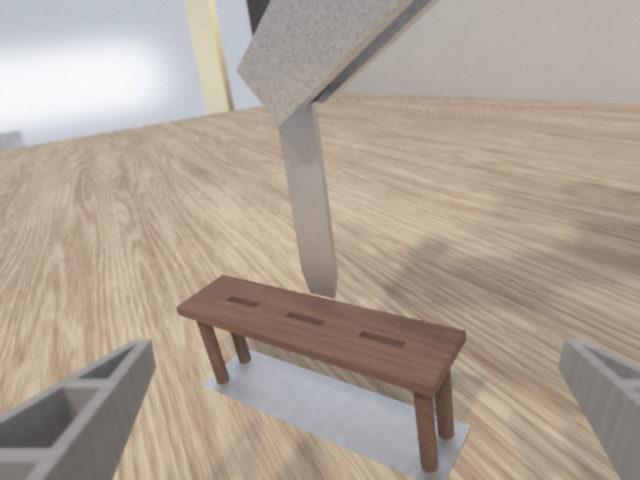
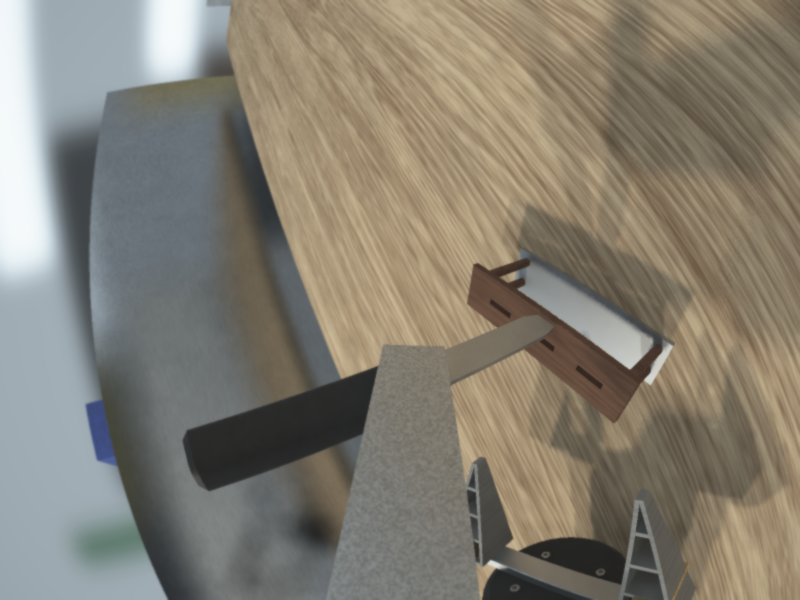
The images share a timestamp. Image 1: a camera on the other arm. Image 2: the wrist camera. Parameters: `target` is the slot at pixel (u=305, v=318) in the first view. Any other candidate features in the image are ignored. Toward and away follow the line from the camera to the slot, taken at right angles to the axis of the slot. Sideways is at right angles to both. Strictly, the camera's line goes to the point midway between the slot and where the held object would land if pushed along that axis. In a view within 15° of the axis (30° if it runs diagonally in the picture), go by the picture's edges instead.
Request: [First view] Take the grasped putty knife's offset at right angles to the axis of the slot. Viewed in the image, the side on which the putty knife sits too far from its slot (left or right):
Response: Right
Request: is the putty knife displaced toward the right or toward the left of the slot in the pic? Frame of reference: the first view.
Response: toward the right
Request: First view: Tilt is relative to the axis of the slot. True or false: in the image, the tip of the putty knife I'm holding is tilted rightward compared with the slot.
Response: False
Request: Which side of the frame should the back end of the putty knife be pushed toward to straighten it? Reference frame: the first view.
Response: Left
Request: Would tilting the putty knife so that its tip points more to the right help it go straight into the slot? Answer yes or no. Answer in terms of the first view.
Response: yes
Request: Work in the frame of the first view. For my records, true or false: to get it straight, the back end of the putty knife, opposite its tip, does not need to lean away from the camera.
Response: True
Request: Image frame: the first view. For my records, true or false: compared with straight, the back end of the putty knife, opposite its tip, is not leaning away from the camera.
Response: False
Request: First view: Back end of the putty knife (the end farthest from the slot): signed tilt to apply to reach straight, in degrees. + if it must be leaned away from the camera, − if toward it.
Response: -2.1°
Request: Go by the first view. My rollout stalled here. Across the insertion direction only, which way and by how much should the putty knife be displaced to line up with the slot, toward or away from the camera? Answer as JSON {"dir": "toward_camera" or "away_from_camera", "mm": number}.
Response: {"dir": "toward_camera", "mm": 8}
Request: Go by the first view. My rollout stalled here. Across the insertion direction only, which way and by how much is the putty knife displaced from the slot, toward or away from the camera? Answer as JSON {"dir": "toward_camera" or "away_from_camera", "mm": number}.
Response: {"dir": "away_from_camera", "mm": 8}
